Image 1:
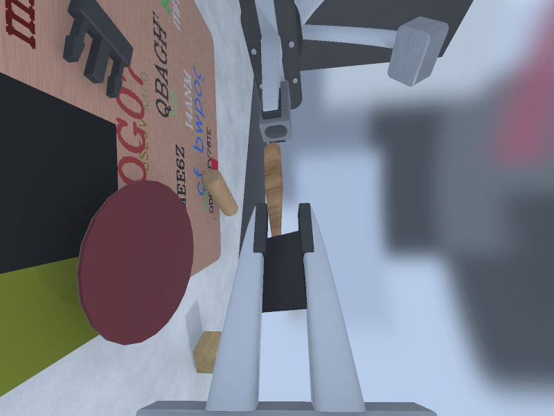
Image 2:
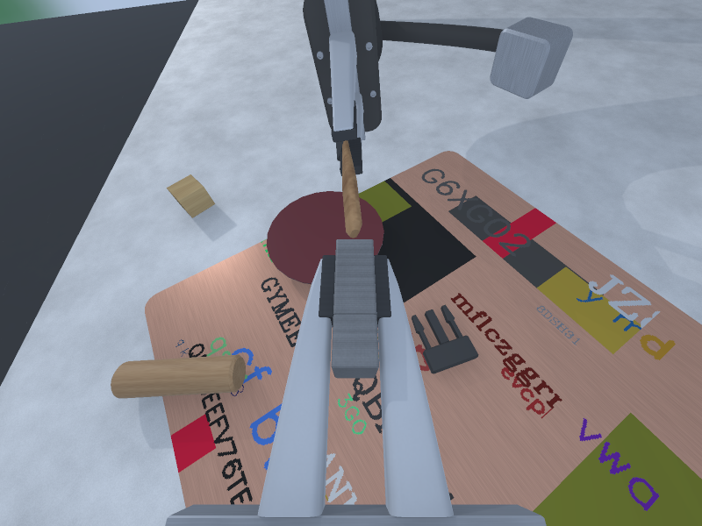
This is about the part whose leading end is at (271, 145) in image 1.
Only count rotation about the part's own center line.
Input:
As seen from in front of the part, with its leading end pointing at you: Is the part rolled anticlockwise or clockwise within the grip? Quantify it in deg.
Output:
Clockwise, 27°
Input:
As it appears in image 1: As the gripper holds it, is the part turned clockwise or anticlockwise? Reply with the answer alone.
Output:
Anticlockwise
